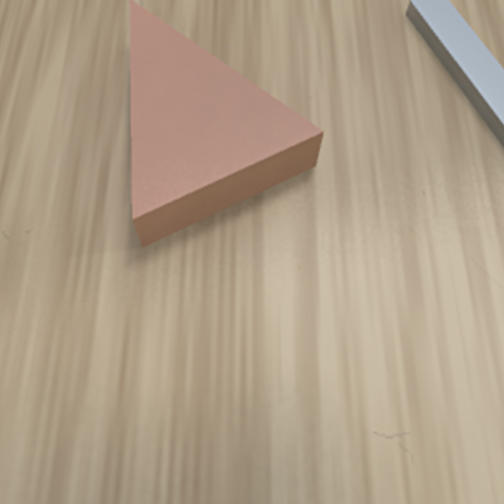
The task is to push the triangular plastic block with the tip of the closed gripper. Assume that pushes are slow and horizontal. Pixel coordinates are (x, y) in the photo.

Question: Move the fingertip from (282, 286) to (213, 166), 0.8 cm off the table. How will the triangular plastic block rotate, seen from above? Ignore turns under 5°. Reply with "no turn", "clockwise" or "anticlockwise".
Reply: no turn
